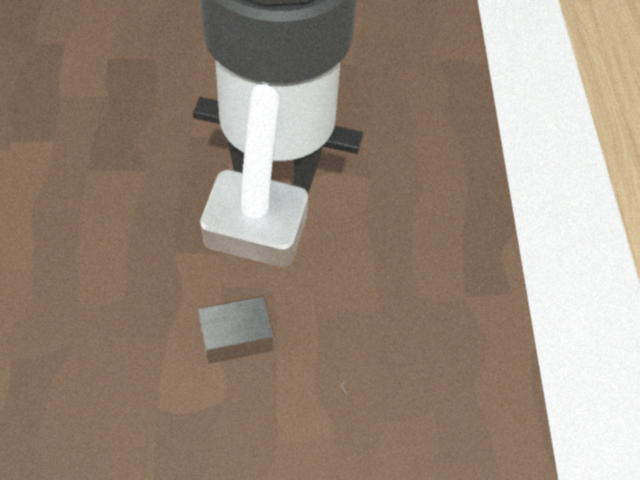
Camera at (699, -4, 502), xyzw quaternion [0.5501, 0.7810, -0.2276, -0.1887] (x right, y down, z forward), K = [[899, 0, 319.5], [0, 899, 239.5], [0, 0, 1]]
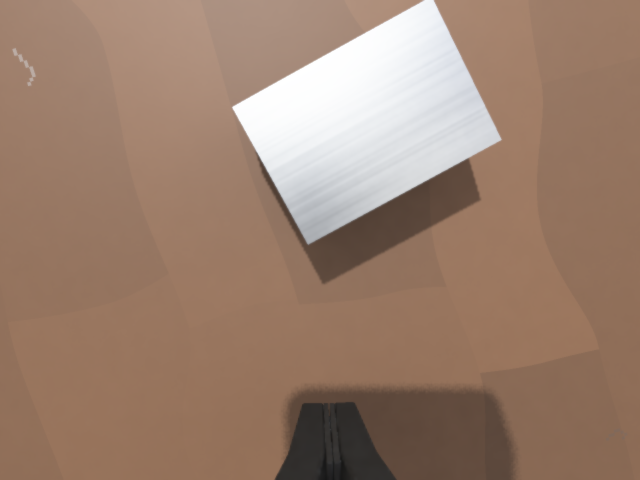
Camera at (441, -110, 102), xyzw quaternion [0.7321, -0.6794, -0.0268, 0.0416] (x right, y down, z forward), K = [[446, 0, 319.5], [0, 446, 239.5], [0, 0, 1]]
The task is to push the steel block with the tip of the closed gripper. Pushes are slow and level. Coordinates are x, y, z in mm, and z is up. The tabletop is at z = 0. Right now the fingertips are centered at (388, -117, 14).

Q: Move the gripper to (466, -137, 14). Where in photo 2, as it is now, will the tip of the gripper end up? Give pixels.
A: (465, 77)

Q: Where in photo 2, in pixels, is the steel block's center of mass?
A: (362, 131)

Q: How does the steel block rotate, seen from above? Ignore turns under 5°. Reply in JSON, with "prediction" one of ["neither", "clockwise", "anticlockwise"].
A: {"prediction": "anticlockwise"}

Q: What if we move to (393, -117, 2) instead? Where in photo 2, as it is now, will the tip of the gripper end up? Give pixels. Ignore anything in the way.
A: (328, 408)

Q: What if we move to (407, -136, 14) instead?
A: (430, 373)
